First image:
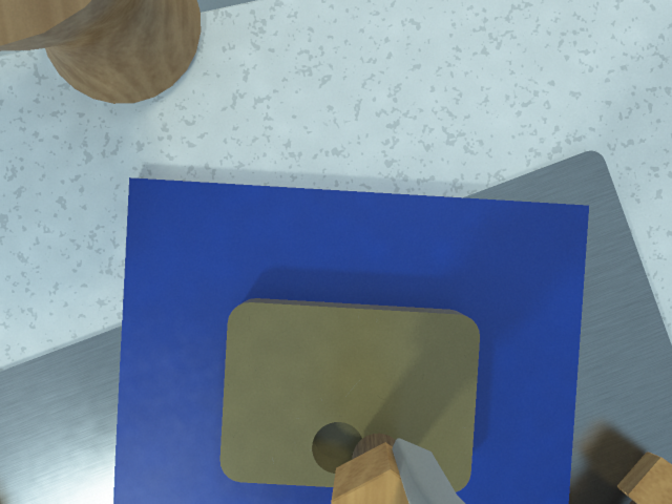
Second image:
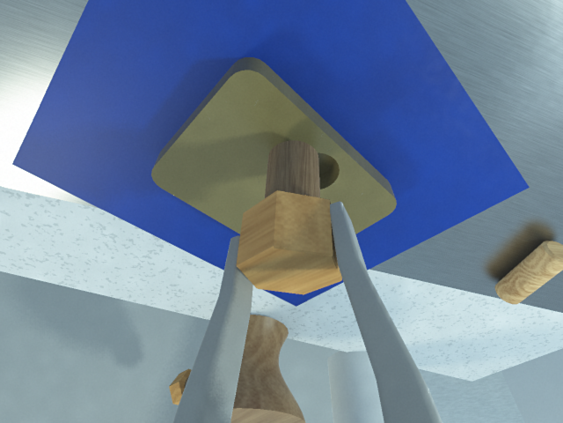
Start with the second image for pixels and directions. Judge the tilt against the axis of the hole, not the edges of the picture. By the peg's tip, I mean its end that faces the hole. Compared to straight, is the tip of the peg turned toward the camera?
Yes
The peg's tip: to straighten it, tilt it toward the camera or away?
Away, by 8.5°.
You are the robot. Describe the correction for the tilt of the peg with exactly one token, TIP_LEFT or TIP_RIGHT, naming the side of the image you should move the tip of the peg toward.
TIP_LEFT
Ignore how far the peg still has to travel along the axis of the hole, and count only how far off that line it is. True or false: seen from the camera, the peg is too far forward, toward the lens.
True
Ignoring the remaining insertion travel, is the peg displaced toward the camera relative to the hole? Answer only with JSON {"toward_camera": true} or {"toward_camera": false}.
{"toward_camera": true}
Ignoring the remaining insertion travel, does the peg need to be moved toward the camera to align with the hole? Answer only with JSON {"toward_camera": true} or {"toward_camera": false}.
{"toward_camera": false}
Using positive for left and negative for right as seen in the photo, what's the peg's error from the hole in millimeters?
+10.6 mm
